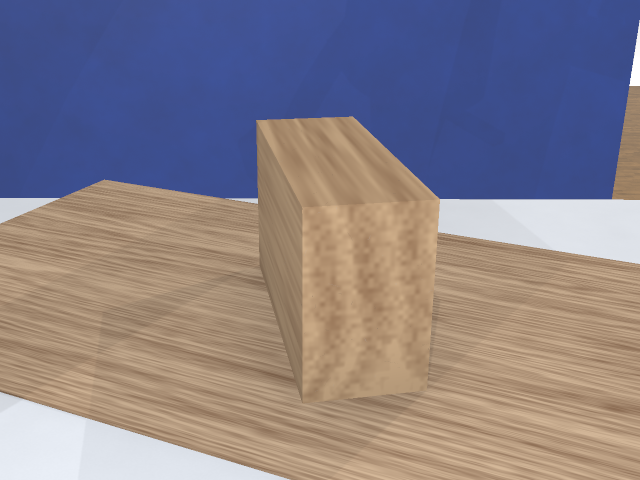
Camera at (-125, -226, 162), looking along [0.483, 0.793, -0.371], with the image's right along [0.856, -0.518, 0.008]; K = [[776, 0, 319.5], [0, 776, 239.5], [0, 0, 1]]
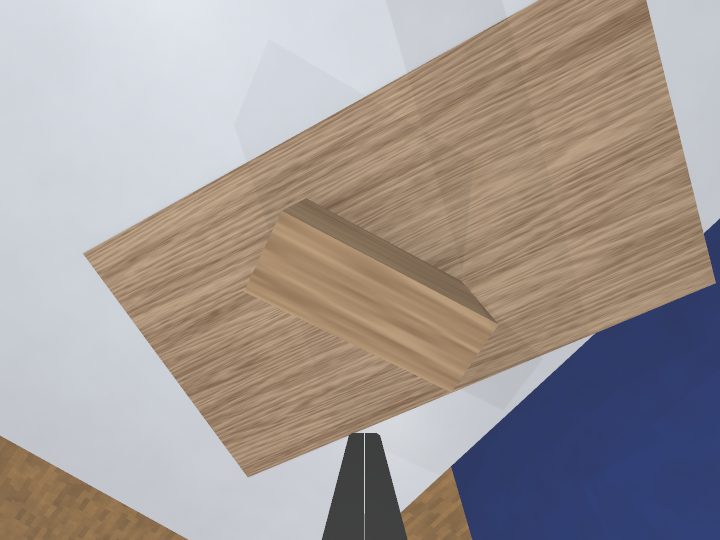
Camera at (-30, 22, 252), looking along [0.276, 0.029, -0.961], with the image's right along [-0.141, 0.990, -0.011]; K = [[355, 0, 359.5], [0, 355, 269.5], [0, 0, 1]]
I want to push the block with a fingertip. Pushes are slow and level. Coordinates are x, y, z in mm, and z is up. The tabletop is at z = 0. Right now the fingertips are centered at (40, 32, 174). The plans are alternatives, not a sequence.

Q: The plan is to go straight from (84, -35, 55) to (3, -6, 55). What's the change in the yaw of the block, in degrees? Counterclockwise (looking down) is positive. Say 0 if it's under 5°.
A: -33

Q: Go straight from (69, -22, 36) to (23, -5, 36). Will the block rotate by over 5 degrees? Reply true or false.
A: true

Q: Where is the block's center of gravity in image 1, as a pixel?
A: (331, 239)

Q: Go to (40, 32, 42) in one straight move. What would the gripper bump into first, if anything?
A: The block

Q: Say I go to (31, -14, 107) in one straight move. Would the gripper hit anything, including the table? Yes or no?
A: No

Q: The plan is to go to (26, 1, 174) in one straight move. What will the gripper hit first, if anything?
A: Nothing
